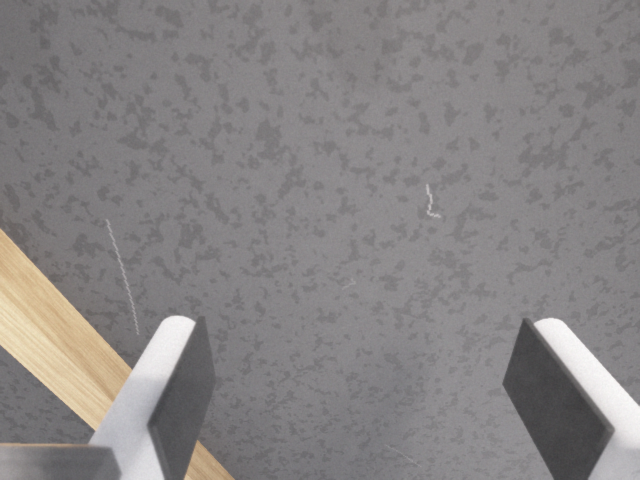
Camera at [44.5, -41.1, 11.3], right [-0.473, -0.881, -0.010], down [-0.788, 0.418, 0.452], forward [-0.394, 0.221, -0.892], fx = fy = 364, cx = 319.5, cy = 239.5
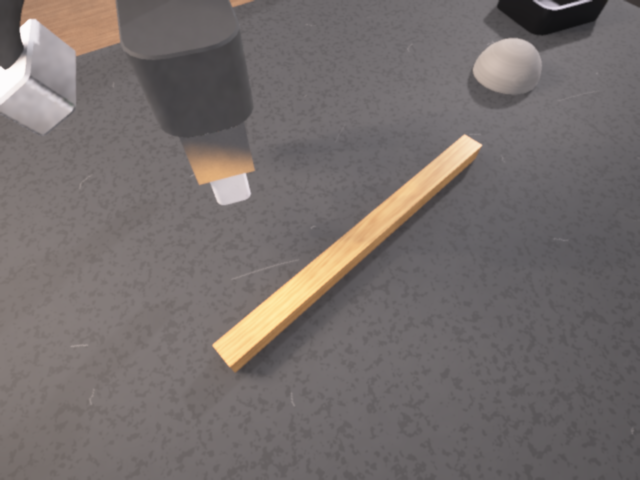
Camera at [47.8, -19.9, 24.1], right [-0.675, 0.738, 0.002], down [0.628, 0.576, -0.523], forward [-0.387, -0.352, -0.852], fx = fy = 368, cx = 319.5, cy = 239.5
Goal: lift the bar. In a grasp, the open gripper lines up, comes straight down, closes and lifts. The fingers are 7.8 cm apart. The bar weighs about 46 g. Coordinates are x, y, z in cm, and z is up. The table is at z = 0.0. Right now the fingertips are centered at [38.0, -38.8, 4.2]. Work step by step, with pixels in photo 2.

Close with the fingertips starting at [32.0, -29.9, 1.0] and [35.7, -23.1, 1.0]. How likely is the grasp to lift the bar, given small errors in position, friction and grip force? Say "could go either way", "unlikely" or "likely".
Open fingertips: [359, 194] and [402, 278]
Their height above the table: 1.0 cm
Way in: clear.
The fingers overlap it by 0.6 cm from their tips.
Width at the pads: 2.8 cm
Once gripped, the pads press on it head-on.
Weight: about 46 g
Center of mass: [368, 234], 0.8 cm horizontally from the middle of where it's gripped
The pads can hold that.
Answer: likely
